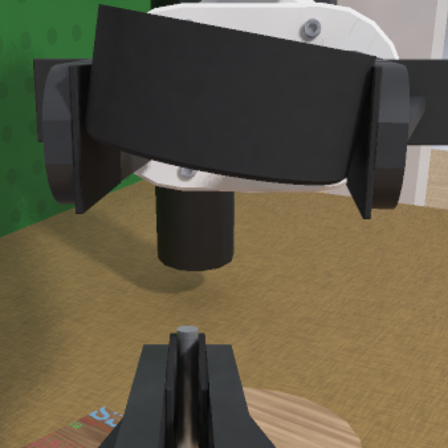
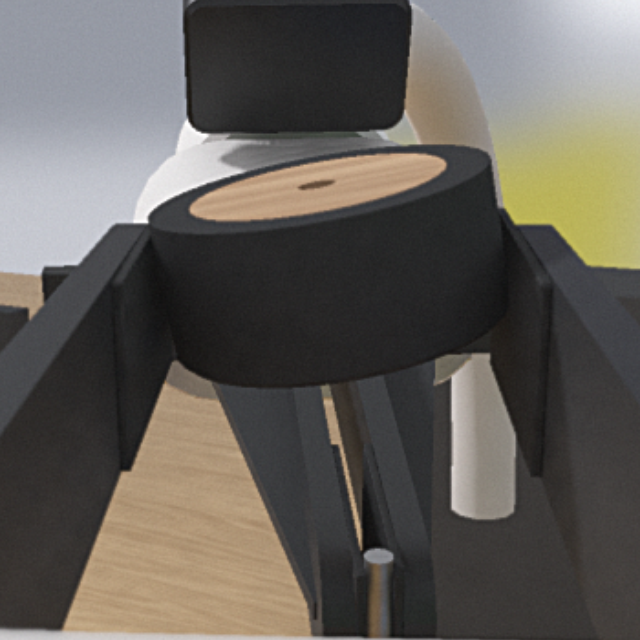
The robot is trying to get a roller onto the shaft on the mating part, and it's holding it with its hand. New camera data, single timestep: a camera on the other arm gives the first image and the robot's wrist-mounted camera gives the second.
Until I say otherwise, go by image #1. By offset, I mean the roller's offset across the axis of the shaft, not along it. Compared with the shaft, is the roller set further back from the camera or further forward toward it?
Further forward
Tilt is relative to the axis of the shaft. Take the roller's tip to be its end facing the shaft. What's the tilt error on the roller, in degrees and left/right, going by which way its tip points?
10° left
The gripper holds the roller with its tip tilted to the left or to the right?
The tip is tilted to the left.
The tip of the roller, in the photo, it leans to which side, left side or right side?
left
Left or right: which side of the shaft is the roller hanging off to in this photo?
right
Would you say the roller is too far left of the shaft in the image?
No
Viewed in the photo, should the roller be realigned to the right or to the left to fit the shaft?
Left
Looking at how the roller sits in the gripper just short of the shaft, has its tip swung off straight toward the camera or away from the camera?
Its tip has swung 2° away from the camera.
